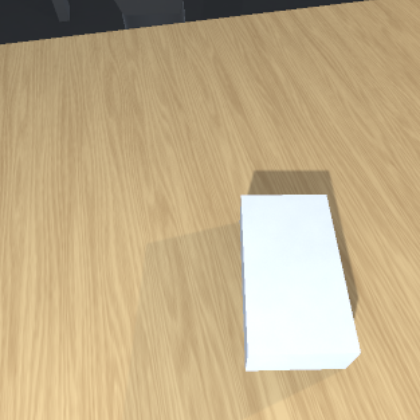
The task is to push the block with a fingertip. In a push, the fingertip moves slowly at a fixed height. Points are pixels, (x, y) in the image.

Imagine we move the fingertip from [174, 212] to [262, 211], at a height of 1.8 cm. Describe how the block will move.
It slides, and turns clockwise by about 20° (seen from above).
